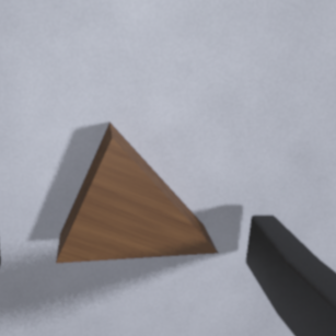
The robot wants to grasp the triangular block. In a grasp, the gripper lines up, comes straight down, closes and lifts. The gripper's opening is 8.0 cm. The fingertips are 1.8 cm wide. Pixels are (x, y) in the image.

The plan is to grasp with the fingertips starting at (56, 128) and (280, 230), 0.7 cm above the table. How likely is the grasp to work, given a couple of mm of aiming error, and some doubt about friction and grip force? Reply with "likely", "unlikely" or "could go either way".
could go either way
